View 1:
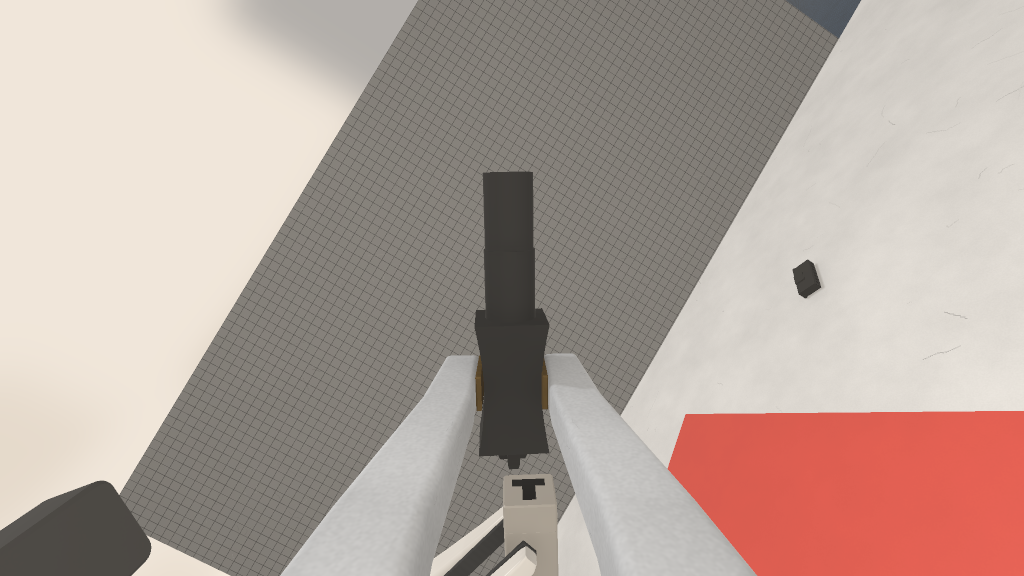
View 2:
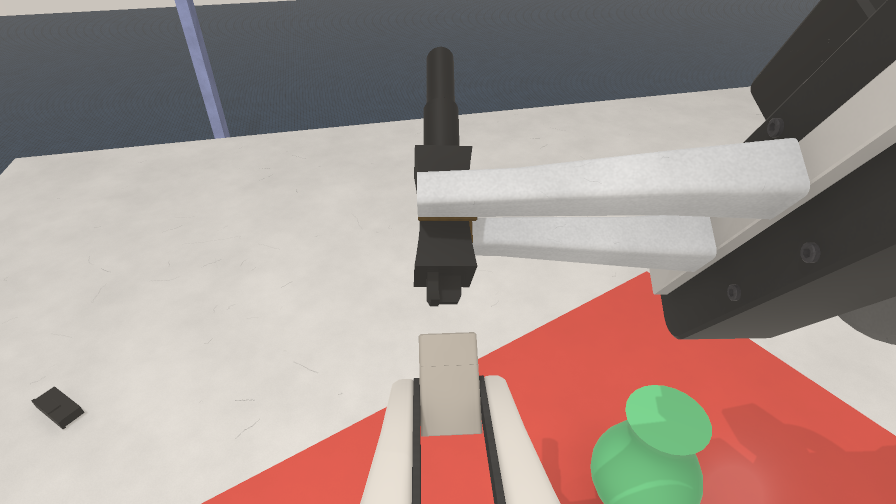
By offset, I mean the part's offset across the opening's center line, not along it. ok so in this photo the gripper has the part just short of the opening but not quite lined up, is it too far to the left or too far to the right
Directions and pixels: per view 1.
too far to the left
